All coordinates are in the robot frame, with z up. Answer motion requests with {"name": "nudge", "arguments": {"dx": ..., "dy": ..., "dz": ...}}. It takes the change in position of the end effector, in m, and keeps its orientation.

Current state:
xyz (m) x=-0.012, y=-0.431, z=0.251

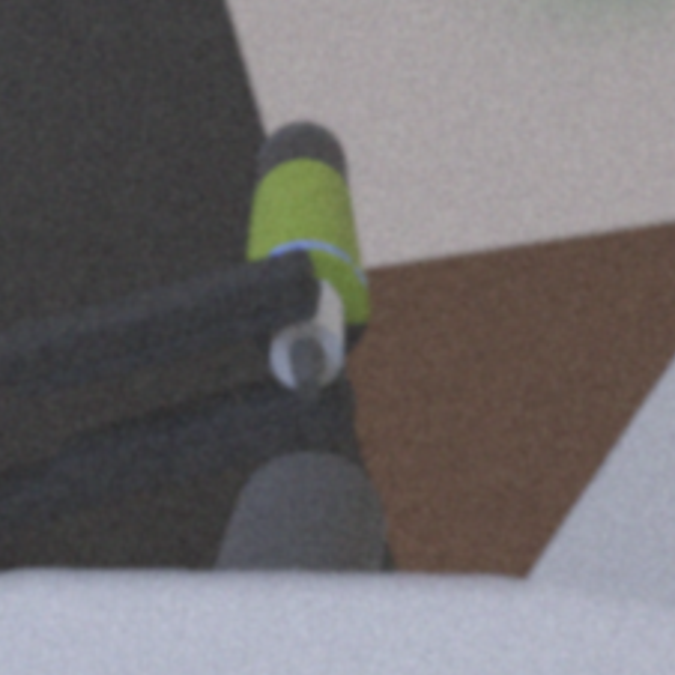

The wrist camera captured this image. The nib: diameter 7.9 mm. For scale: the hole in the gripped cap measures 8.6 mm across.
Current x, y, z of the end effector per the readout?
x=-0.012, y=-0.431, z=0.251
